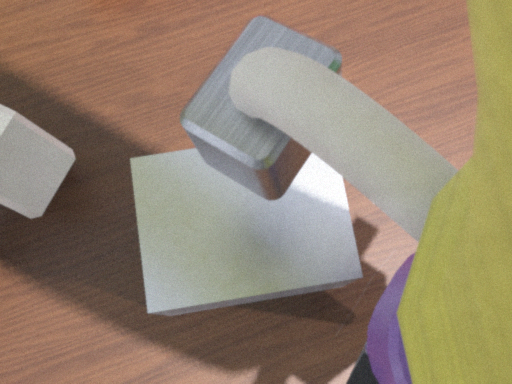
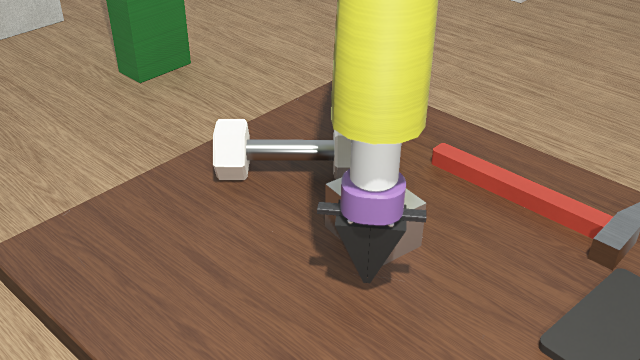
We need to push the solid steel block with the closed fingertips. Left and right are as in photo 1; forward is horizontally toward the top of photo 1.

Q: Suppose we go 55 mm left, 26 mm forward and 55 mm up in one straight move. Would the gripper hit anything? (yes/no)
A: yes
